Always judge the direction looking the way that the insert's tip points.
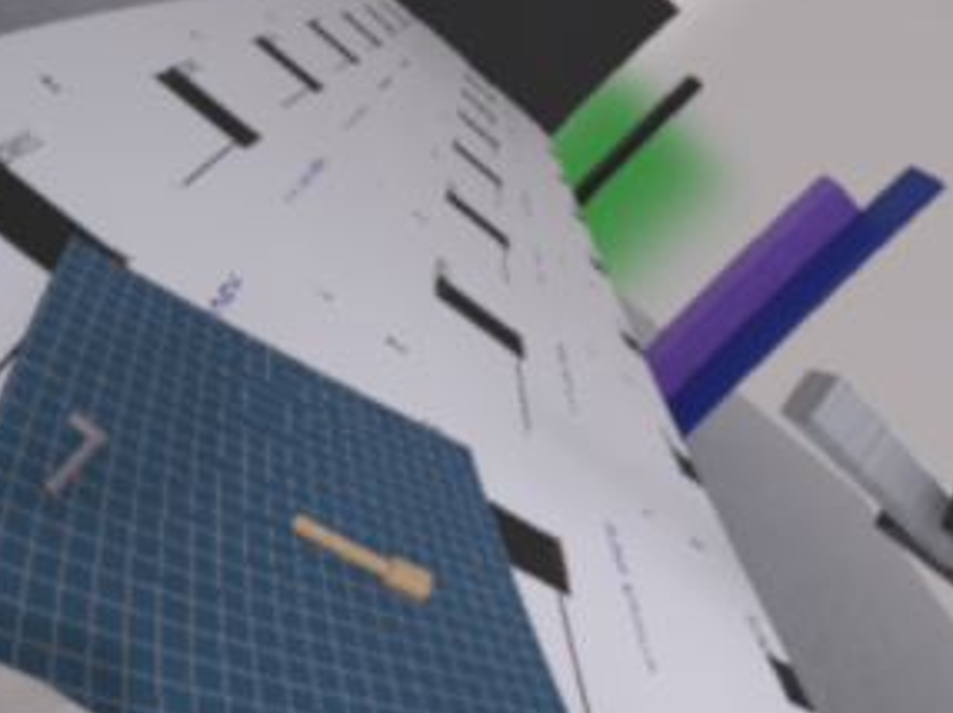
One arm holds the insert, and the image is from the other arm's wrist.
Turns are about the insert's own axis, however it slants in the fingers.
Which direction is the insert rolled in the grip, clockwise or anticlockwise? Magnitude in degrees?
13 deg anticlockwise
